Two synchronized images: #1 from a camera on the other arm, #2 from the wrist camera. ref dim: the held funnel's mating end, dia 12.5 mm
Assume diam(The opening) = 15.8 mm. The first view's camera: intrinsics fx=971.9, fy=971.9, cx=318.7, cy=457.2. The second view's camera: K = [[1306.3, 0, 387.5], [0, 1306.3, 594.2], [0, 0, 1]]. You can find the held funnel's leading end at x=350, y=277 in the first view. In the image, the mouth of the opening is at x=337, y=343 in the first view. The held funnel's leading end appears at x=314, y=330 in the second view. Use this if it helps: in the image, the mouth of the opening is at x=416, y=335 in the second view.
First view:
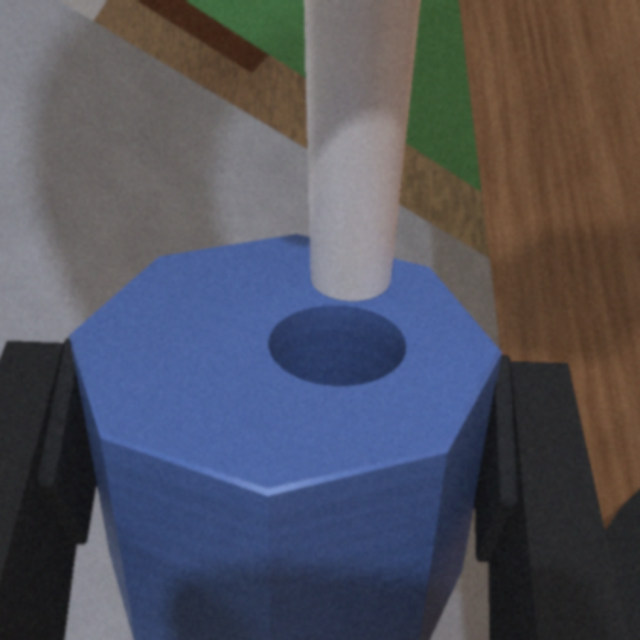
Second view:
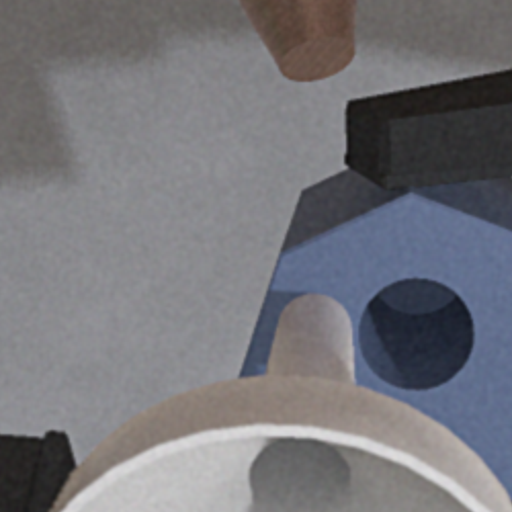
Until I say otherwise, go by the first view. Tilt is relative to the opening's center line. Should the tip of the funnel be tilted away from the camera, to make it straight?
No

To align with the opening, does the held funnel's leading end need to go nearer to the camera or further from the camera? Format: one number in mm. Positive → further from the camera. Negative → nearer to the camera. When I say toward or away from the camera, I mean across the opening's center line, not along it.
-14

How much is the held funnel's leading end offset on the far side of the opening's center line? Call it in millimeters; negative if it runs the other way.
14

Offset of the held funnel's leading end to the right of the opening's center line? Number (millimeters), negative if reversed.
1

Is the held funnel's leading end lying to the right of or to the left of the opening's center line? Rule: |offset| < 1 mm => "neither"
right

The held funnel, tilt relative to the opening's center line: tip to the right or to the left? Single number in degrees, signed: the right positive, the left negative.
0

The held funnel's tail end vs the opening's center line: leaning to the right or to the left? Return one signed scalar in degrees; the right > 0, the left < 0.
0

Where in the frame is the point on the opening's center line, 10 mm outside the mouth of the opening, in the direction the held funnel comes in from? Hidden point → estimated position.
x=340, y=267

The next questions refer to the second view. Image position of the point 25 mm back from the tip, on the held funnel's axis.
x=308, y=397

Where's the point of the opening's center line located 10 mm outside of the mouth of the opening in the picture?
x=416, y=360

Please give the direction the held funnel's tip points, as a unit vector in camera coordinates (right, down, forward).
[-0.02, -0.50, 0.87]

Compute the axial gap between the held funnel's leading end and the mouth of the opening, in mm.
0

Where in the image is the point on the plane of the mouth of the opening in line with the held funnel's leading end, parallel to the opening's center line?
x=314, y=329

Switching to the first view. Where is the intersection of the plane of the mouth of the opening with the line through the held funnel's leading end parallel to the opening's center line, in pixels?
x=350, y=279
